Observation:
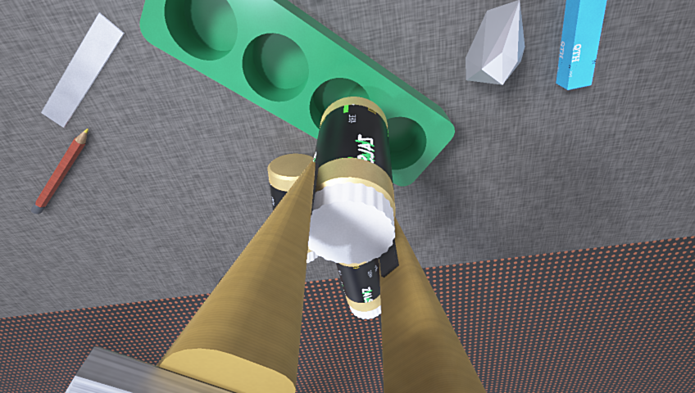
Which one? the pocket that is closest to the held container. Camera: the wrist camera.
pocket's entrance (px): x=340, y=109
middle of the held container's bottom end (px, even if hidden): x=353, y=126
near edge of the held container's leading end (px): x=354, y=98
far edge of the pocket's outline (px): x=340, y=137
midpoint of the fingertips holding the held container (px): x=348, y=193
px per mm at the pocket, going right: 1.4
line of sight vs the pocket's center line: 20.1°
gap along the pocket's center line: 27.8 mm
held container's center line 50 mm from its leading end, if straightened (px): x=355, y=163
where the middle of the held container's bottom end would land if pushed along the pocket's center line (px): x=353, y=111

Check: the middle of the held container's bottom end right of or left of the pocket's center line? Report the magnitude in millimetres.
right, 9.5 mm

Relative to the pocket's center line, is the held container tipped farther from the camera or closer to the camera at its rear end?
farther

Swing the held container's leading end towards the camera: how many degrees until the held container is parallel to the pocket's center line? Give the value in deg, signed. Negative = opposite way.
-6.8

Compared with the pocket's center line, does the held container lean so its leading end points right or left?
right

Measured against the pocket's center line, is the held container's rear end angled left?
yes
